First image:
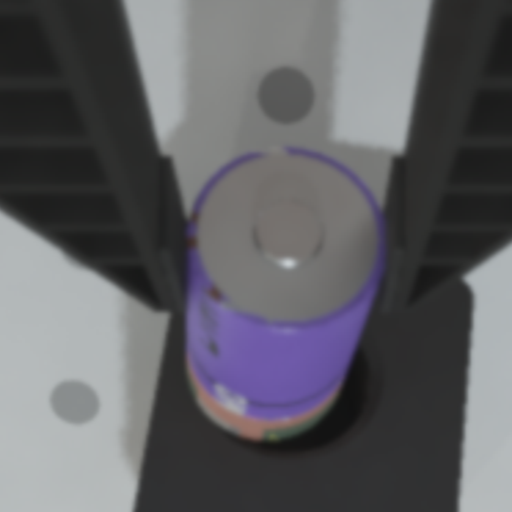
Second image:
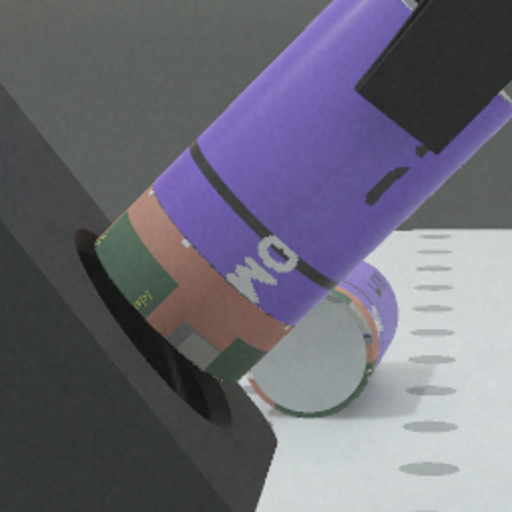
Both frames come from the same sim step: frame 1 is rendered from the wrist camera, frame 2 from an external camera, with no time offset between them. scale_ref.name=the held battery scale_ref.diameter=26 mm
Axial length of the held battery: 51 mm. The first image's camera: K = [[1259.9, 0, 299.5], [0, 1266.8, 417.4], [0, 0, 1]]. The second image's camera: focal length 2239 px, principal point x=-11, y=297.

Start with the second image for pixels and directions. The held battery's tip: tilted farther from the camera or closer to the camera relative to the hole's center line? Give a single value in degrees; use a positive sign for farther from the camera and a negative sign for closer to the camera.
1
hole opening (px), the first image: x=289, y=370
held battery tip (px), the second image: x=165, y=312
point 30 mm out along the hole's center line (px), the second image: x=339, y=183
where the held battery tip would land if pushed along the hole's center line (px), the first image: x=264, y=368
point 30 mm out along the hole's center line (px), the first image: x=305, y=280
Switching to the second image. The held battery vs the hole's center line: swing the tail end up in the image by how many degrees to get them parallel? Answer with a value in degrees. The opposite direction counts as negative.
-7
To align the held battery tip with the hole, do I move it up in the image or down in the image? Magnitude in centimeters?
down, 0.1 cm
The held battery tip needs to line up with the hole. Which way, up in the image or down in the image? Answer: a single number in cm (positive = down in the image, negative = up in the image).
0.1
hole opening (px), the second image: x=153, y=327
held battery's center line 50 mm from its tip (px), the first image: x=288, y=235
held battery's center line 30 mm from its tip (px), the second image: x=330, y=149
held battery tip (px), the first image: x=265, y=364
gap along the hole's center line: 0.2 cm
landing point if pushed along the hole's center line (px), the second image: x=156, y=319
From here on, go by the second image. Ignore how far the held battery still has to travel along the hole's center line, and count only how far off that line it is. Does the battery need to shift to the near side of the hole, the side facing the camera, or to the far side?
near
